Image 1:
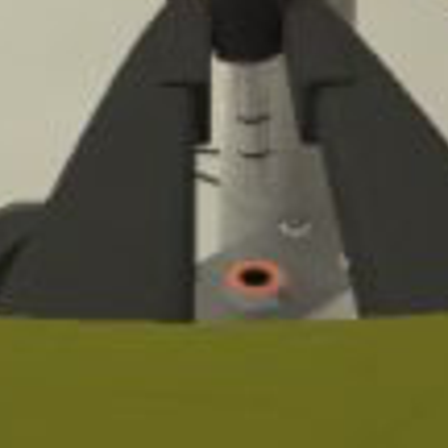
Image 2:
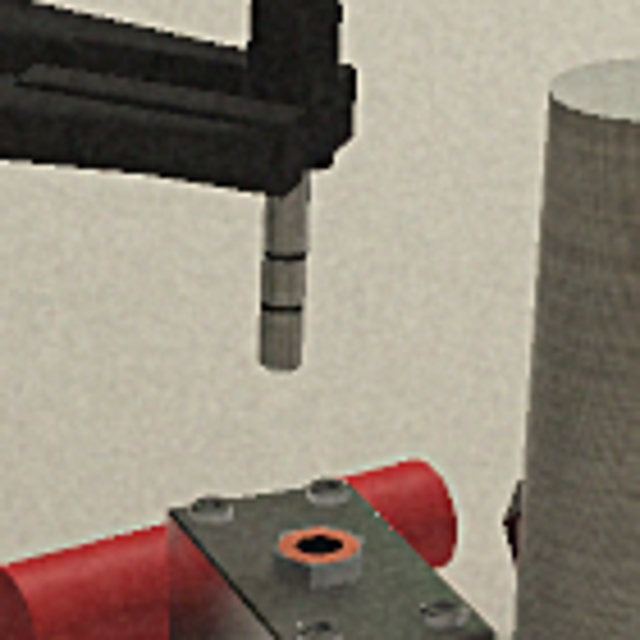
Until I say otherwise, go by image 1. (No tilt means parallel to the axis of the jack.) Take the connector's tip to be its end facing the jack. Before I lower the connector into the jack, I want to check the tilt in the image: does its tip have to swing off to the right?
No
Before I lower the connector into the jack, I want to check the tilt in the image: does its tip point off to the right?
Yes
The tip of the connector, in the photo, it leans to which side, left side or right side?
right
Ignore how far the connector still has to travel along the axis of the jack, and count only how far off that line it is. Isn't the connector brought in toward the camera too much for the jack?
Yes
